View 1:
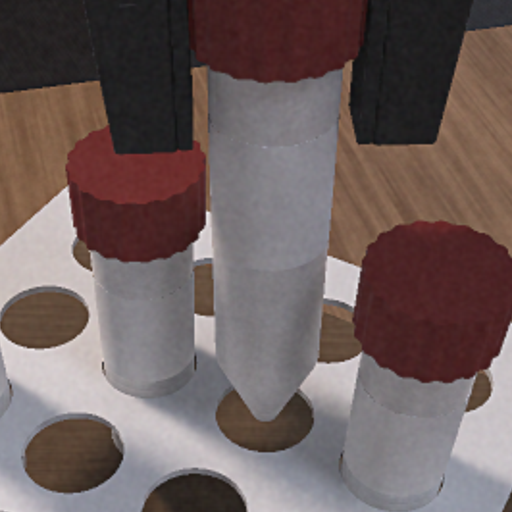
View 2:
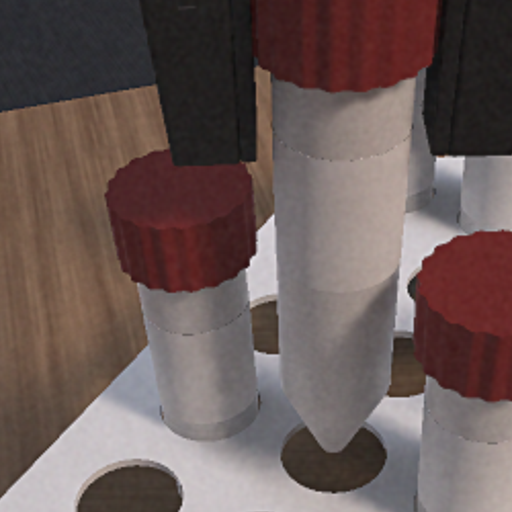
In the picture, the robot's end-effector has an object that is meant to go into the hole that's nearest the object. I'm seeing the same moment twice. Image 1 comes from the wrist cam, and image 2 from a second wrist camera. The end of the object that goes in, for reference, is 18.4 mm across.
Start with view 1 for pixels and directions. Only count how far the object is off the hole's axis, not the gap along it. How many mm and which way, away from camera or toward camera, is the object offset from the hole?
1 mm toward the camera.

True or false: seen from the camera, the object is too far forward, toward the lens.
True

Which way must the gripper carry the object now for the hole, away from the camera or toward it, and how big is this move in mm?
Away from the camera, 1 mm.

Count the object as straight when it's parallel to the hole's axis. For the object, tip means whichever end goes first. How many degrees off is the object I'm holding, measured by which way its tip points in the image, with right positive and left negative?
1.8°

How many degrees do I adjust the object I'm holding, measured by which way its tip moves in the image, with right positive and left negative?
-1.8°
